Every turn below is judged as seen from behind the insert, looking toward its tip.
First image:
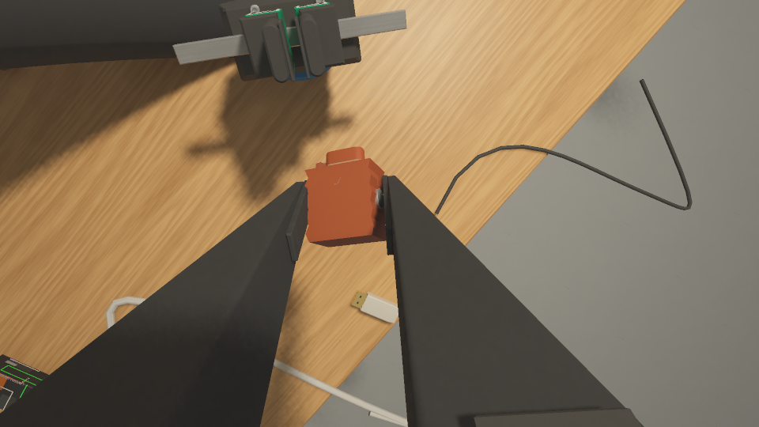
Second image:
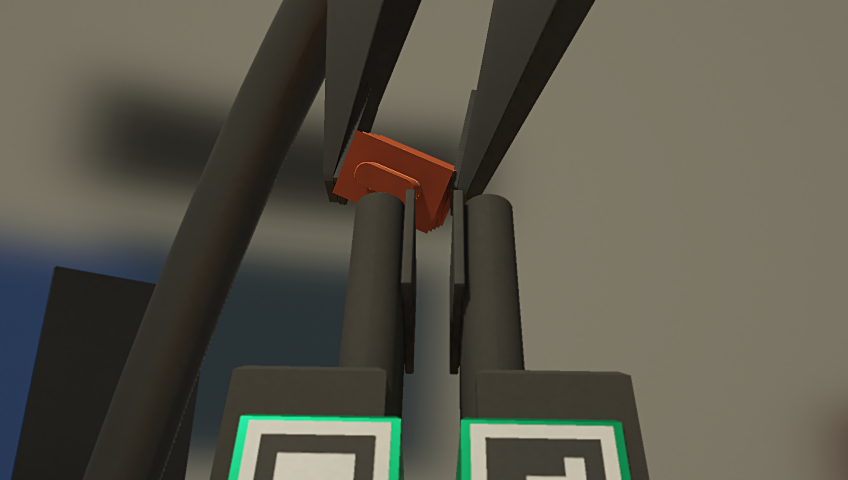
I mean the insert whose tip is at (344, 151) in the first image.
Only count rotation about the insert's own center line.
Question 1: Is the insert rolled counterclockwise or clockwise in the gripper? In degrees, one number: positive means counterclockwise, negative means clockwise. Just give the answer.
17
